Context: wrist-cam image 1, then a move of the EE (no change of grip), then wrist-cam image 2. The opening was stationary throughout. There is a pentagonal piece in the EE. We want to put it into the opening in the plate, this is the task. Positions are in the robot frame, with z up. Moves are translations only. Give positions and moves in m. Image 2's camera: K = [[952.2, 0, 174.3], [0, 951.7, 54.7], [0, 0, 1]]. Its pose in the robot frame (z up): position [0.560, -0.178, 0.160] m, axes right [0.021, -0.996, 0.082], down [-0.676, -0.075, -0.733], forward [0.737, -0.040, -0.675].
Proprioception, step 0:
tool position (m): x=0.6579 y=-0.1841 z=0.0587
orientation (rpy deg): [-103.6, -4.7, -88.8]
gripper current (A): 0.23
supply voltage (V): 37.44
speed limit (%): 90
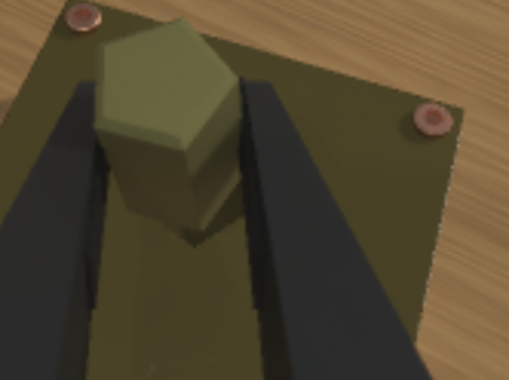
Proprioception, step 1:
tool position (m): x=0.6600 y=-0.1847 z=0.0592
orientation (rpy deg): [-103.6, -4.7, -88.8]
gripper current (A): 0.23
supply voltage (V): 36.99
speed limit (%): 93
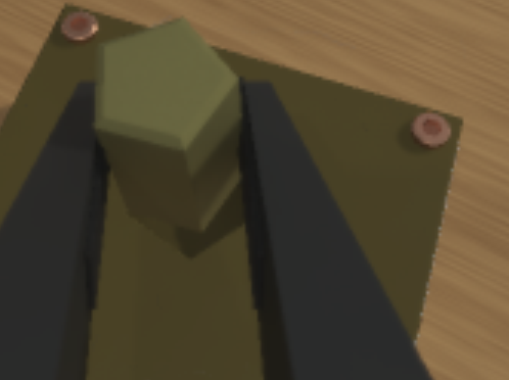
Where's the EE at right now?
x=0.6600 y=-0.1847 z=0.0592

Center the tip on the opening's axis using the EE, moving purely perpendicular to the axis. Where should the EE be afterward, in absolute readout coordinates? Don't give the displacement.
x=0.6660 y=-0.1862 z=0.0608

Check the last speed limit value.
93%

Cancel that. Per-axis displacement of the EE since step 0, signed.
x=0.0021 y=-0.0006 z=0.0005
